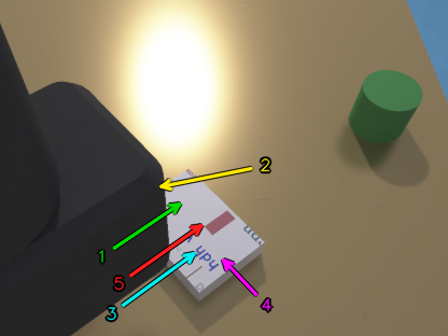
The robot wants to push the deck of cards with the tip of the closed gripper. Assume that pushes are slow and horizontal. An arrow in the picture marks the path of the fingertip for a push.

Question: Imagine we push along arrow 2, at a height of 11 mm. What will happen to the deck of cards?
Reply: It slides, and turns counterclockwise by about 35° (seen from above).

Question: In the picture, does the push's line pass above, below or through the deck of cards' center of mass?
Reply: Above it
